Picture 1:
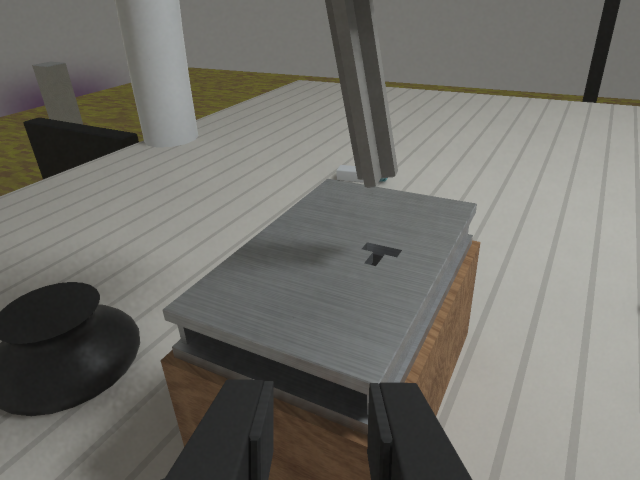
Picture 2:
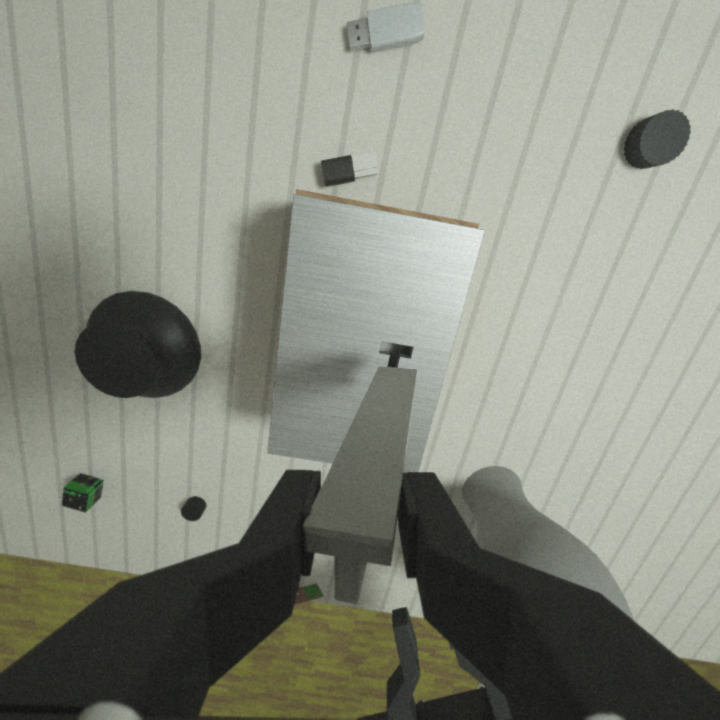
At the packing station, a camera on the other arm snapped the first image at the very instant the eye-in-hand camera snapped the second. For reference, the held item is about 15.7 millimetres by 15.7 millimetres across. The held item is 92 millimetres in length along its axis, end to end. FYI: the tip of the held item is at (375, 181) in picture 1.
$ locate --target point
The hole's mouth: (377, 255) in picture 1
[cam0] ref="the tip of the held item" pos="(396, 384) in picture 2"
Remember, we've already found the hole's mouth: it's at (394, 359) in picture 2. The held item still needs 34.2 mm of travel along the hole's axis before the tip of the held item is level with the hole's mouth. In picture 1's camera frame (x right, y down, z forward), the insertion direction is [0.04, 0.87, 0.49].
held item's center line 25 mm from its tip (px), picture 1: (364, 119)
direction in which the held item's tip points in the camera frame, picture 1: [0.20, 0.90, 0.39]
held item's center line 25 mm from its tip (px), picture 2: (390, 410)
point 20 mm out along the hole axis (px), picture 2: (397, 373)
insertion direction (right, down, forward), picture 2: [0.01, -0.33, 0.94]
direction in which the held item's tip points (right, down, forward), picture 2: [0.20, -0.29, 0.94]
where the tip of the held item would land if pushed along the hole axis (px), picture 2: (391, 358)
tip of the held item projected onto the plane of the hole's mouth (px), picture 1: (374, 253)
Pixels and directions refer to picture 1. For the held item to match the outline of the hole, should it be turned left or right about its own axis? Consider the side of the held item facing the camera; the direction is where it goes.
left
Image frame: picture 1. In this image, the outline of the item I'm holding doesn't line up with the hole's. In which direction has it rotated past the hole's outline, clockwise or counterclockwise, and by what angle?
Counterclockwise, 9°.
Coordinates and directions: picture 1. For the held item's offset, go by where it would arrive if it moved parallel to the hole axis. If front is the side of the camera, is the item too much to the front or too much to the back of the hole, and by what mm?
Too much to the back, 1.0 mm.
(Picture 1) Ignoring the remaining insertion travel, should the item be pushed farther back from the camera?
No.
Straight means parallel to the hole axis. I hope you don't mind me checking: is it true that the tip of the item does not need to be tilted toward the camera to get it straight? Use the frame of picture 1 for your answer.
Yes
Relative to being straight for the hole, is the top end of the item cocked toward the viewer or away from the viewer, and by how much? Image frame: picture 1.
Away from the viewer, 4°
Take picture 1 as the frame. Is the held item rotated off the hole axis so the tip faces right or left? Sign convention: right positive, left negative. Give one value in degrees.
10
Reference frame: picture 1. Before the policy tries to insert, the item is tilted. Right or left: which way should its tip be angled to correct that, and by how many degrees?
Left, 10 degrees
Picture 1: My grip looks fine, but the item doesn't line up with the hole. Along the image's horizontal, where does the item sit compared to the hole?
To the left of it.
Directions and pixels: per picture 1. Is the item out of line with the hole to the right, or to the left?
left
